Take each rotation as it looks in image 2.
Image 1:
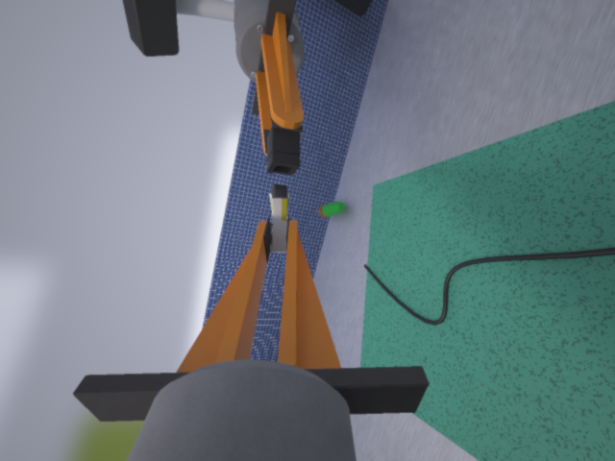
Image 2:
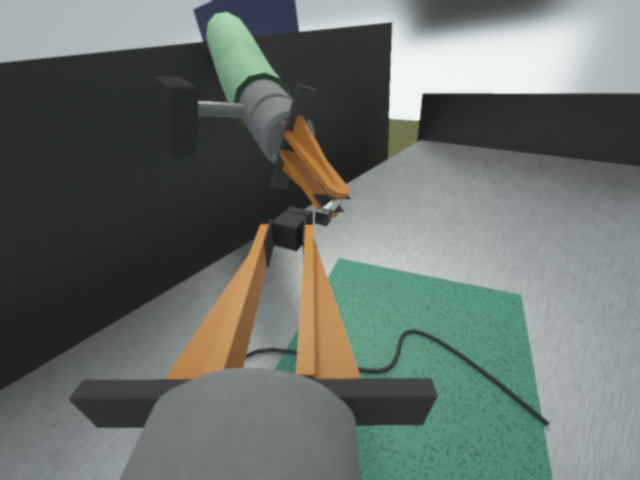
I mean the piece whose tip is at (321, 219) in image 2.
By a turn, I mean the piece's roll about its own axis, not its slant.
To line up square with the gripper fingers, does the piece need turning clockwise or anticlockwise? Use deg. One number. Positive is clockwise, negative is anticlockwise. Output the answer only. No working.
15
